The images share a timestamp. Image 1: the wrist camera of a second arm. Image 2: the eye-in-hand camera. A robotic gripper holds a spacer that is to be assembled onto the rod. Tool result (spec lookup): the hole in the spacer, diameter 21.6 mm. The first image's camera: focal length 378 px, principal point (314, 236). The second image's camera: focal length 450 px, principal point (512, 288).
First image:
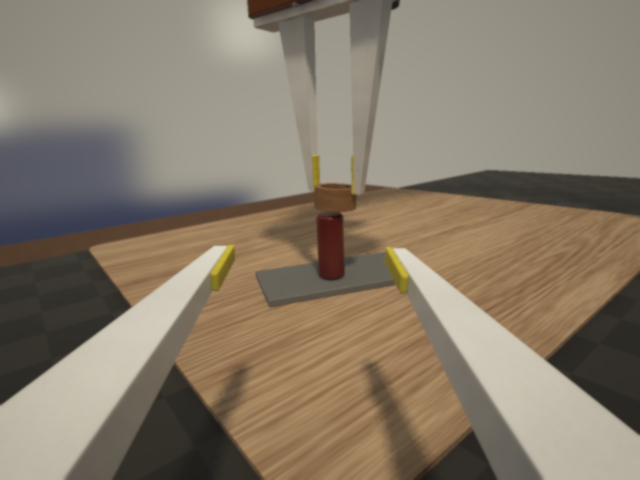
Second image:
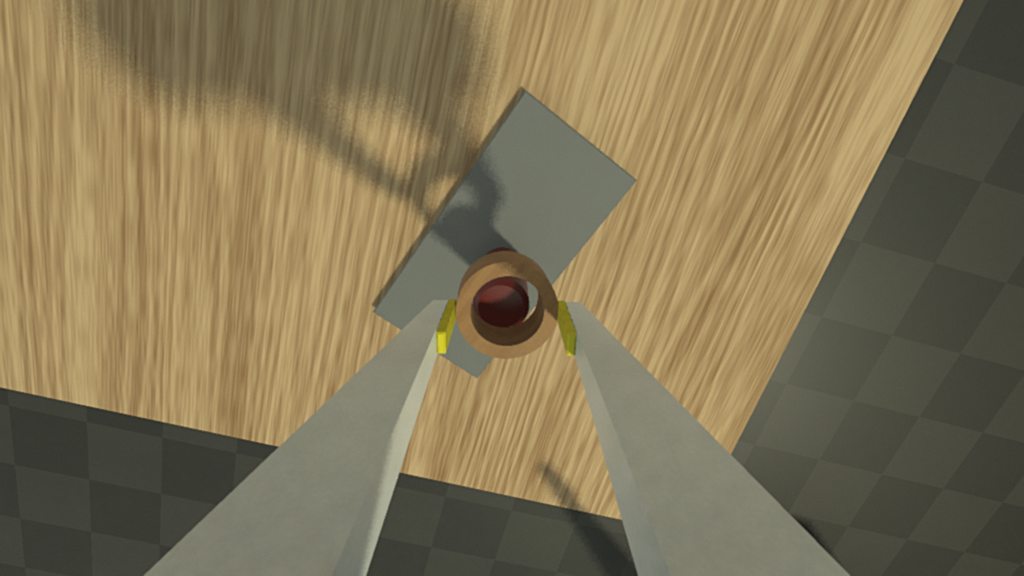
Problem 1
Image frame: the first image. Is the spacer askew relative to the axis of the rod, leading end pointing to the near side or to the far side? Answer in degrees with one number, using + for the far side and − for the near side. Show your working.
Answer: If it were straight, the spacer would be seen about 78° from end-on
It's seen about 78° from end-on
Its rear end leans 78 - 78 = 0°
Answer: 0

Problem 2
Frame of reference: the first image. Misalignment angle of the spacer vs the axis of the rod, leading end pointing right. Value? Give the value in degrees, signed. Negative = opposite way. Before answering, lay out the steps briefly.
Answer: Leading end at (334, 207)
10 mm back along its center line: (335, 193)
If it were straight, that would be at (334, 193)
The difference has a component of 1.0 px right
At about 1.43 px/mm, that's 1.0 / 1.43 = 0.7 mm
Its rear end leans asin(0.7 / 10) = 4° that way, so its leading end points left
Answer: -4

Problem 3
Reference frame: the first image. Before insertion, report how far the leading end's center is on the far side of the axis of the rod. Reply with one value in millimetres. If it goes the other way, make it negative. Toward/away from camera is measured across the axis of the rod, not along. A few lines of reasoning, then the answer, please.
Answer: The first image: leading end at (334, 207), rod at (329, 213)
The second image: leading end at (504, 296), rod at (500, 307)
Let g be the gap along the axis, d the offset away from the first image's camera, and s the offset to the right in the first image
s ≈ 4.0 mm
In the first image it looks 4.1 mm out along the axis: 0.98 g + 0.22 d = 4.1
In the second image it looks -3.5 mm out along the axis: 0.36 g - 0.74 d - 0.57 s = -3.5
Solving: g = 3.4 mm, d = 3.3 mm
Answer: 3.3

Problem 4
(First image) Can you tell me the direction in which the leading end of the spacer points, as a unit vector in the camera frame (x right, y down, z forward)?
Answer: [-0.02, 0.96, 0.28]

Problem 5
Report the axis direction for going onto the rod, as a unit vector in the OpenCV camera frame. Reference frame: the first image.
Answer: [0.05, 0.96, 0.27]

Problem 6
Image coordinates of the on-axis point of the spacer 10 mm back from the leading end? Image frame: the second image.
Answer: (506, 306)

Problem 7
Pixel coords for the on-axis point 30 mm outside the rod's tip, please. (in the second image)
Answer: (498, 347)

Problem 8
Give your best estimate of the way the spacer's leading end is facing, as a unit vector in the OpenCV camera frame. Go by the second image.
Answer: [-0.07, -0.29, 0.96]

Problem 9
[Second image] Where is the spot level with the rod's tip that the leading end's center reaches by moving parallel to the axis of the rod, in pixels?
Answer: (504, 292)

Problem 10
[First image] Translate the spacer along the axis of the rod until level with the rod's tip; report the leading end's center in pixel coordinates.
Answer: (335, 212)
